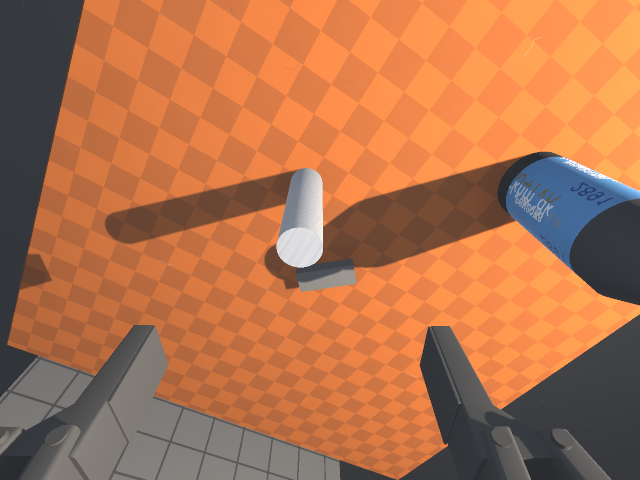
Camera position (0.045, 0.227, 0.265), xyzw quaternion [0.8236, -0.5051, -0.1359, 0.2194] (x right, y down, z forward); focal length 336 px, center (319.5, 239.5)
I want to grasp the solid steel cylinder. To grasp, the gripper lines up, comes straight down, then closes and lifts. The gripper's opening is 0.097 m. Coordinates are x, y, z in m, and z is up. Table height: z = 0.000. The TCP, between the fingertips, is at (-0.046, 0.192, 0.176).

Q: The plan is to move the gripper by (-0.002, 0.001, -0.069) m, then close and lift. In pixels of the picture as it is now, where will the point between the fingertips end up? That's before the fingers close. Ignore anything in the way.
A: (299, 251)

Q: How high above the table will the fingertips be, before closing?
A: 0.107 m

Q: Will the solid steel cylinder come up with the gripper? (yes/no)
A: no

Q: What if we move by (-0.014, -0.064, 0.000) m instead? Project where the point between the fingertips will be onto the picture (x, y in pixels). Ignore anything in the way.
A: (413, 414)

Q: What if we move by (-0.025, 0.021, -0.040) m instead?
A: (239, 301)
